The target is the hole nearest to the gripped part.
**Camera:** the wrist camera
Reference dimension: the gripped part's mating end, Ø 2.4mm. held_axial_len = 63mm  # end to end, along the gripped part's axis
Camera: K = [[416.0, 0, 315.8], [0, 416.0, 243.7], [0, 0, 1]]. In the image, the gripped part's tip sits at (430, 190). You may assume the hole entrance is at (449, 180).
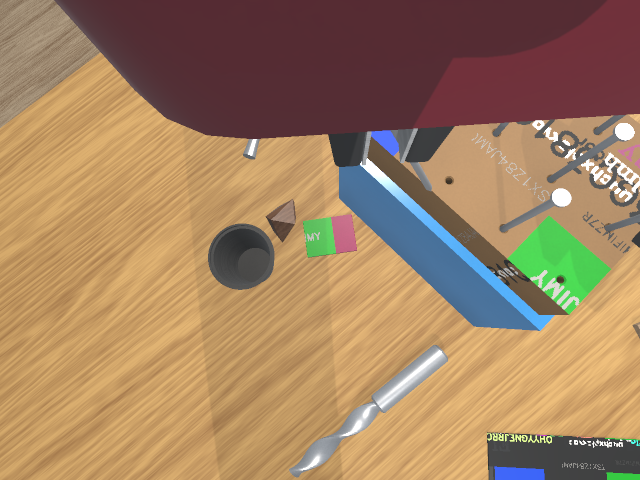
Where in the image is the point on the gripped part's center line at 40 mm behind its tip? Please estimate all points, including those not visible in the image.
(400, 139)

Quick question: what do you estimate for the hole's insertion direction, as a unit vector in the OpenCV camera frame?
[0.05, 0.17, 0.98]

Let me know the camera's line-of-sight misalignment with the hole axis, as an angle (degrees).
23.4°

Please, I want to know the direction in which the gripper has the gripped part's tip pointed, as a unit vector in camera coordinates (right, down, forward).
[0.45, 0.26, 0.85]

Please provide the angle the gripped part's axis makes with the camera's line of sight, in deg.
25.5°

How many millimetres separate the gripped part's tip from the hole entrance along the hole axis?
6.2 mm

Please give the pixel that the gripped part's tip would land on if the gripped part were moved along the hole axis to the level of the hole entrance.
(427, 195)

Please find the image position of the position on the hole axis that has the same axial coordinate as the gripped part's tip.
(453, 175)

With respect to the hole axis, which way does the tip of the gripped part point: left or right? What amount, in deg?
Right, 23.9°

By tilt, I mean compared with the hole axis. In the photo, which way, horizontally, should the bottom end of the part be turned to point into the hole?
Left

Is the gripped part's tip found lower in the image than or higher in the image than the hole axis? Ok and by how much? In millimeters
Lower, 6.0 mm

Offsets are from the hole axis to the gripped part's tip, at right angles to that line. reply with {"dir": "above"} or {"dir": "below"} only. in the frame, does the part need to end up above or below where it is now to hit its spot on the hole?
{"dir": "above"}

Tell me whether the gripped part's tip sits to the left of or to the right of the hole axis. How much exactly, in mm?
Left, 8.6 mm

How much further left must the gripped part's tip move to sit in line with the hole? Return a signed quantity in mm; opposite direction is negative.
-8.6

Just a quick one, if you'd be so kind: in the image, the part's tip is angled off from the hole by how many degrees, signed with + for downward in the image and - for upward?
+6.3°

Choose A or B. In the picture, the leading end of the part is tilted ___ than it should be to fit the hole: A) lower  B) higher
A
